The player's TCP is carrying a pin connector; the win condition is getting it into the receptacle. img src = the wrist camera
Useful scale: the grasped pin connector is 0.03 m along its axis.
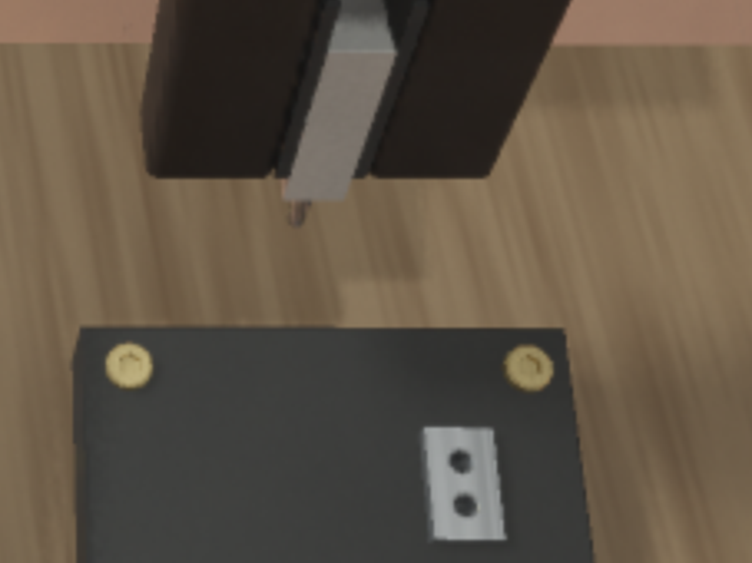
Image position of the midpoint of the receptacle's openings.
(464, 482)

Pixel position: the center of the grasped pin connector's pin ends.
(292, 200)

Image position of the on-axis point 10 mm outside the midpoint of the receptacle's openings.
(491, 462)

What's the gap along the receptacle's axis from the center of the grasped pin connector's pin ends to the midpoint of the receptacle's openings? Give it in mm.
25 mm

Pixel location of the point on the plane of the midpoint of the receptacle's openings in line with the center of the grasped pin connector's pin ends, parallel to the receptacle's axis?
(250, 279)

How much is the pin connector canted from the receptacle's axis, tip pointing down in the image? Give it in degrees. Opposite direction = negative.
14.0

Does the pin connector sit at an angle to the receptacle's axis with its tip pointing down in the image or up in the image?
Down

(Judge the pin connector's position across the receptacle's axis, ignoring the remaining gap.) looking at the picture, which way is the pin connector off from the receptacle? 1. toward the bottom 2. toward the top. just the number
2

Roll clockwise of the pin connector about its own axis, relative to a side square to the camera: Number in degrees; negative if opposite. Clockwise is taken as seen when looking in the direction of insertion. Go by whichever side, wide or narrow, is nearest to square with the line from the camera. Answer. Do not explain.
-20.6

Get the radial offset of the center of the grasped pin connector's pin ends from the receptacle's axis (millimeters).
34
